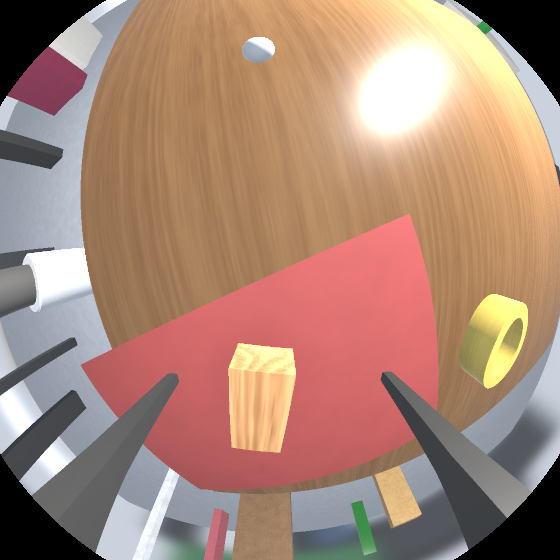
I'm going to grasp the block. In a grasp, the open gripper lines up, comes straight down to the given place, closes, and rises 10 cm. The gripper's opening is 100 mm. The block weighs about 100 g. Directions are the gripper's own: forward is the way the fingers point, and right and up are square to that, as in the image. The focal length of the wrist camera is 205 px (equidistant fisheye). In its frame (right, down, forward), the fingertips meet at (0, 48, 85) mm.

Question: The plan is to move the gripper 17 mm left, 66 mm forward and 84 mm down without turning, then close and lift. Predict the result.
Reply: It's held firmly, and lifts cleanly.

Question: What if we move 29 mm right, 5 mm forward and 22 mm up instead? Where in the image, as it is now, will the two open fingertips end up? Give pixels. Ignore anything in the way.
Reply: (230, 336) and (429, 325)

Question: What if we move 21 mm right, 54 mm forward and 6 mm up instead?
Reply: (237, 326) and (375, 322)
